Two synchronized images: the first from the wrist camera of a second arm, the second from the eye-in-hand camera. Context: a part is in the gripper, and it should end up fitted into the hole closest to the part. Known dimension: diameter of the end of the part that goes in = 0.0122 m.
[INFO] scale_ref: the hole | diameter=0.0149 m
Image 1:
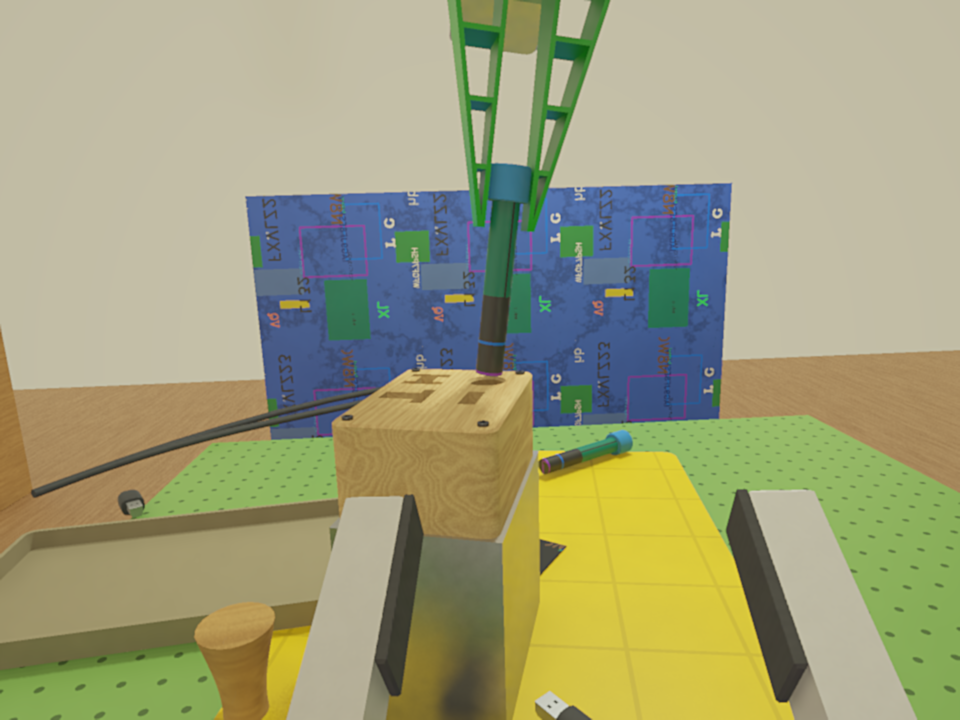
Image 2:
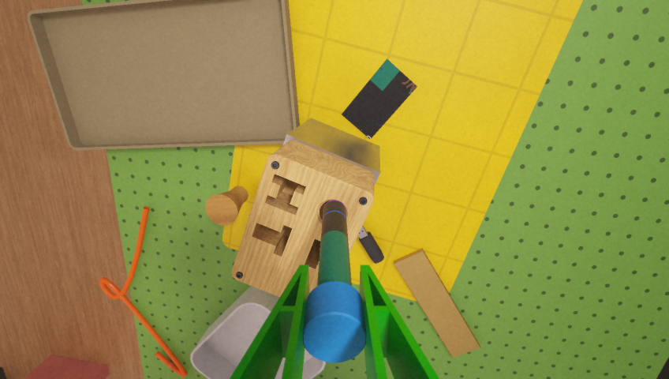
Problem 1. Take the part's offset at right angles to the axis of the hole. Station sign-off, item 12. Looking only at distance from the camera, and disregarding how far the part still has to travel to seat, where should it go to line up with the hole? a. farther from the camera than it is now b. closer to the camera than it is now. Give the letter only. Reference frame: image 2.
a
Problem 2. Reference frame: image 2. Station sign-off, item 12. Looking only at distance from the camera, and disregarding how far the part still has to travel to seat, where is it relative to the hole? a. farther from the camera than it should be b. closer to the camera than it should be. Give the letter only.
b
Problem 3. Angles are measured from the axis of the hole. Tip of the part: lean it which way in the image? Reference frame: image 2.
Right
